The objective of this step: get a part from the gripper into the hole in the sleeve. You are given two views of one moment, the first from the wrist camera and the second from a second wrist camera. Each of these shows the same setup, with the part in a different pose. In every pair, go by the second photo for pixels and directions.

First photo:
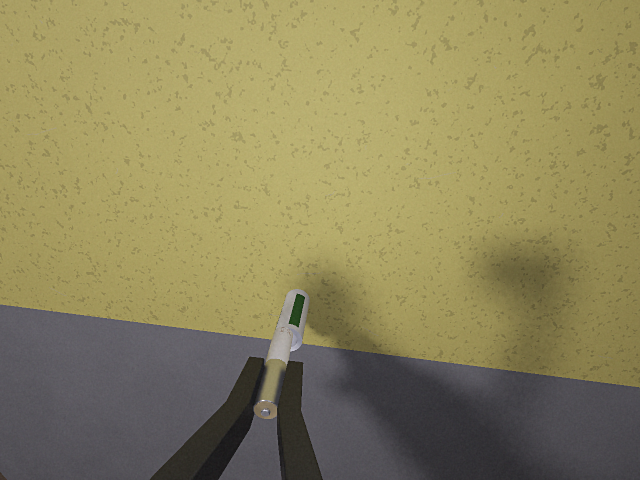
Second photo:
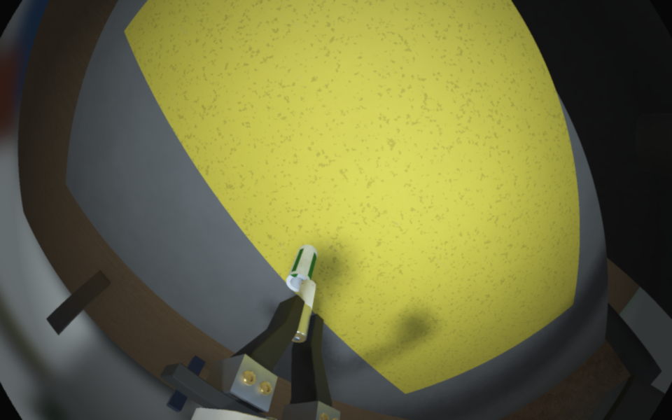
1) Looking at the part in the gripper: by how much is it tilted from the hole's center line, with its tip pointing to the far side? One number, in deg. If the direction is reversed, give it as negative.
-1.2
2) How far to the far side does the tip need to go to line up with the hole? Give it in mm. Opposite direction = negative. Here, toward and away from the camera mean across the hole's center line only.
+10.3
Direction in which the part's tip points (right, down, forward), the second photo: [0.05, -0.39, 0.92]

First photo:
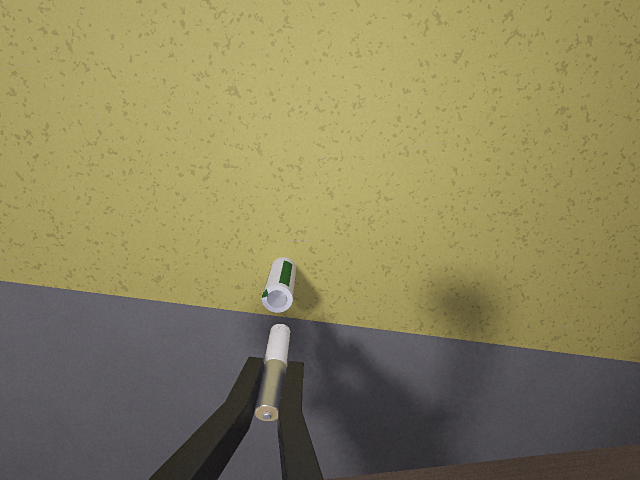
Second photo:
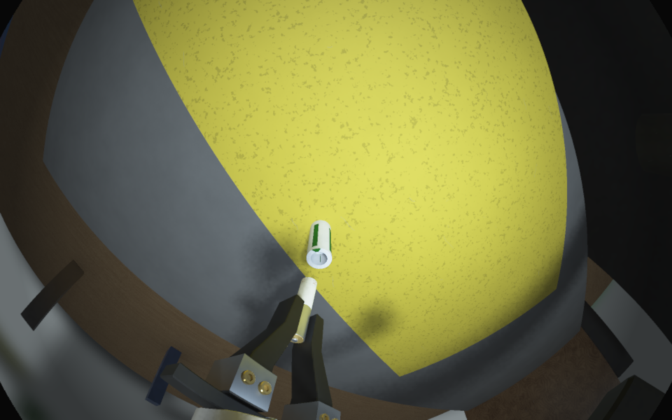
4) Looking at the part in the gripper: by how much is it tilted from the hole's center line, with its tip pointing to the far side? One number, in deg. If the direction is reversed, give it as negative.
-5.1
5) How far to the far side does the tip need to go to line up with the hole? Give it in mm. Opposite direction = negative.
-9.6
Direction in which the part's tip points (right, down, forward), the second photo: [0.10, -0.47, 0.87]

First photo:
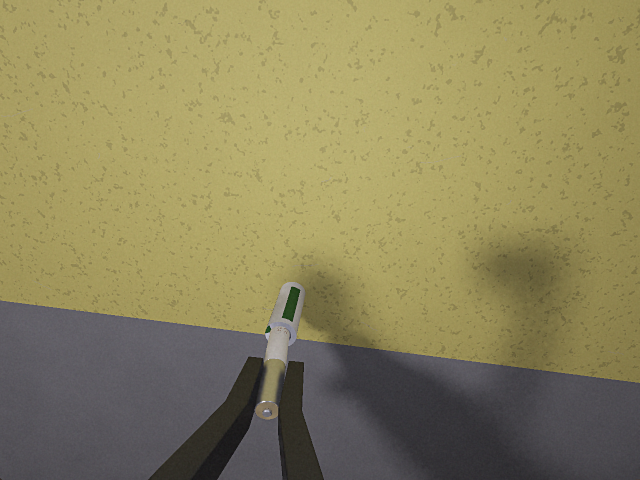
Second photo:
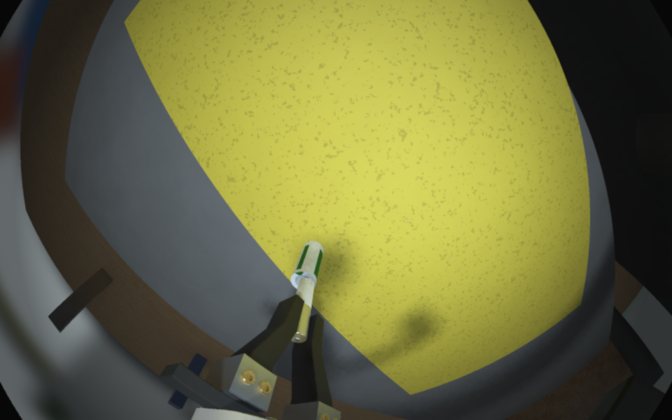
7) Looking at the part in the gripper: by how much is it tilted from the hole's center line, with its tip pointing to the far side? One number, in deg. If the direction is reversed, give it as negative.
-3.2
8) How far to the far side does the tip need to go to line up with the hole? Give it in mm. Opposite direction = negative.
+3.0
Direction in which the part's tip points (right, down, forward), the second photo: [0.03, -0.44, 0.90]
